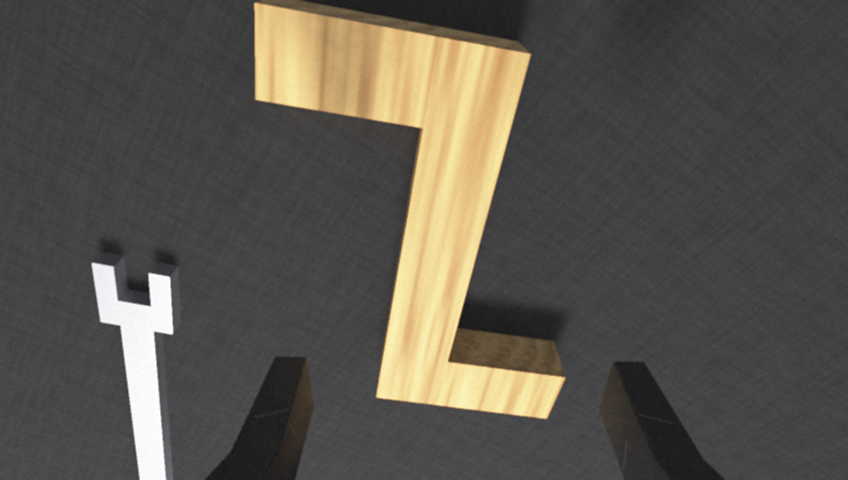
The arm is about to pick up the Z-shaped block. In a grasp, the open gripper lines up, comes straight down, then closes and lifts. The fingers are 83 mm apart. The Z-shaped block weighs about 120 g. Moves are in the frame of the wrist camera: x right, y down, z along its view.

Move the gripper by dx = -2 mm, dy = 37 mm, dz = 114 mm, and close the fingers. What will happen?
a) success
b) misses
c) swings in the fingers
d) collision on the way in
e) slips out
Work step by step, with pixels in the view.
Open fingertips: [357, 389] and [517, 391]
Their height above the table: 9 mm
Way in: a finger hits the Z-shaped block at [541, 402].
Answer: d
